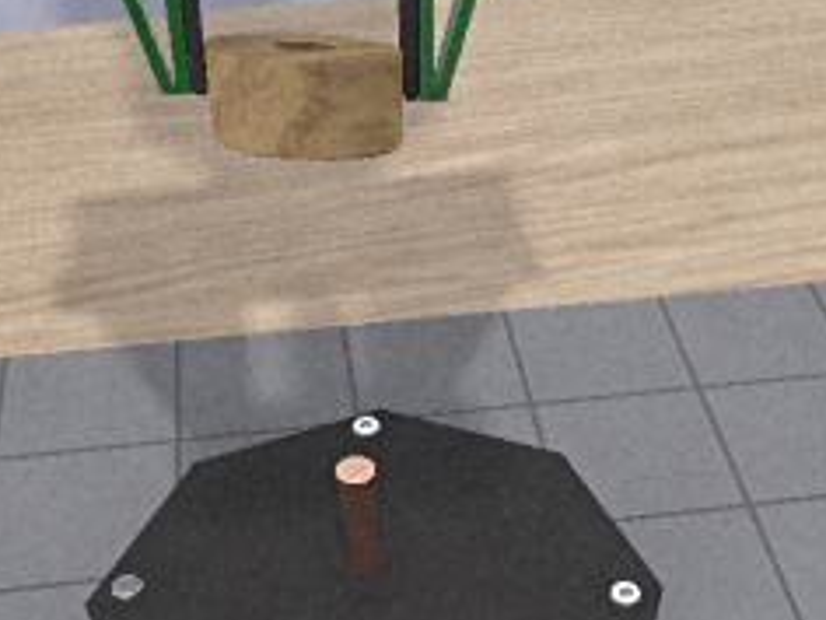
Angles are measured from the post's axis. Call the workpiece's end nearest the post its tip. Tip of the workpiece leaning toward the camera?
Yes
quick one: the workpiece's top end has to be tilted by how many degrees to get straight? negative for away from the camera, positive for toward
+15°
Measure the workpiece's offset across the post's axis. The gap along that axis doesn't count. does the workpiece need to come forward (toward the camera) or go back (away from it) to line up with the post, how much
back, 11 mm
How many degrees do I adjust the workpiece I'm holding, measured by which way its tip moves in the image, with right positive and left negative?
5°
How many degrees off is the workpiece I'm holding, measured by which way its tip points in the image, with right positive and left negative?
-5°
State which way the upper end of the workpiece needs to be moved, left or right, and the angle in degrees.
Left, 5 degrees
